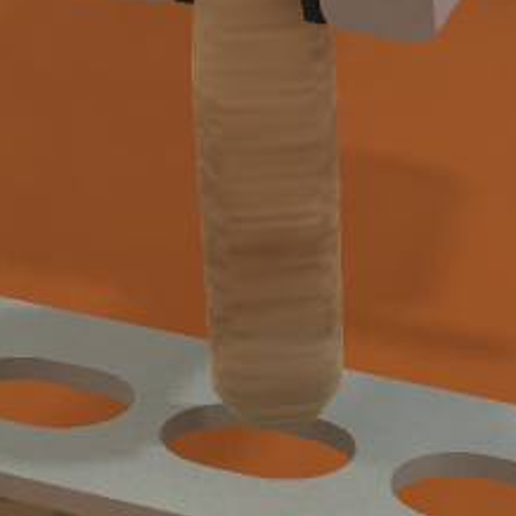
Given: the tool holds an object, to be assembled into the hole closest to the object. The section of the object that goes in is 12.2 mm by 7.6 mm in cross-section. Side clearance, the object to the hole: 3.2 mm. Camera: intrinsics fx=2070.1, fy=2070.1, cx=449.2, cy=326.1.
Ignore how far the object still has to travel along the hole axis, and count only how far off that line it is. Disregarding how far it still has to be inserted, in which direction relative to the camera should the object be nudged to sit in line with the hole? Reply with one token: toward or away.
toward
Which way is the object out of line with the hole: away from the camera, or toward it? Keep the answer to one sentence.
It is out of line away from the camera.
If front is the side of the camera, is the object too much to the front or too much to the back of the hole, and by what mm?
Too much to the back, 1 mm.
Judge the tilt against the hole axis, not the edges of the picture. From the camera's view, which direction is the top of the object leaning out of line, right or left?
Left
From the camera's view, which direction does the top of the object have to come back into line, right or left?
Right
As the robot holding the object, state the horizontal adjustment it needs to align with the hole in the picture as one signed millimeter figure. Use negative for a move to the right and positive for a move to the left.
+2 mm
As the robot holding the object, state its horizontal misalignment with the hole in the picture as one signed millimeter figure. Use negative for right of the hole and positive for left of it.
-2 mm
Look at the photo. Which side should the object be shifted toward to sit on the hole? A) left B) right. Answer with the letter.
A
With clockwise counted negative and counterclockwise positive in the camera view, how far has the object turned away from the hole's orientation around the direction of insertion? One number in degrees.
+30°
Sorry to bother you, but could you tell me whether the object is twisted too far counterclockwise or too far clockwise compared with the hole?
Counterclockwise
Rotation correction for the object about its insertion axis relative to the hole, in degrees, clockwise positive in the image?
+30
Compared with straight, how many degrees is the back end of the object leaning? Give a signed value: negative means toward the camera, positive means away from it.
-9°
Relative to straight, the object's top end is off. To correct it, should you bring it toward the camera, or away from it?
away
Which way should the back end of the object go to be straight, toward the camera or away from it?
Away from the camera, by 9°.
